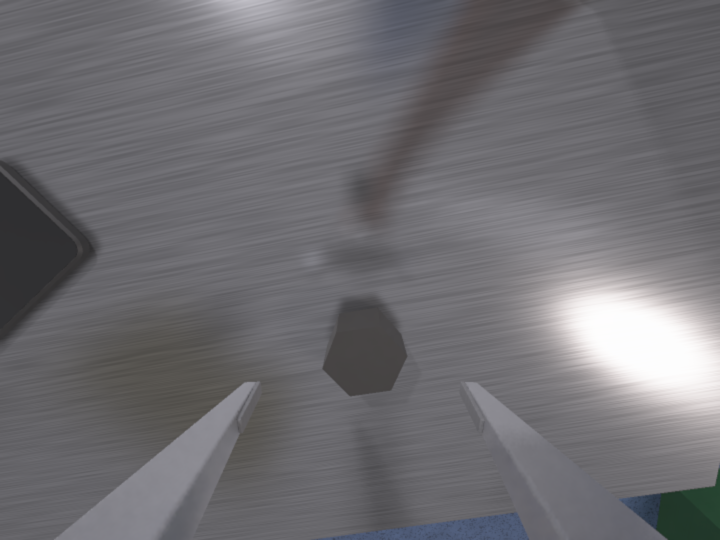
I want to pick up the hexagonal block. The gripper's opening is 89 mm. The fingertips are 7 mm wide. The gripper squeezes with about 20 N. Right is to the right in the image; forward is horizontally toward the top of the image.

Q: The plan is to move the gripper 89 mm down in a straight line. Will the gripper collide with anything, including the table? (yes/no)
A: yes
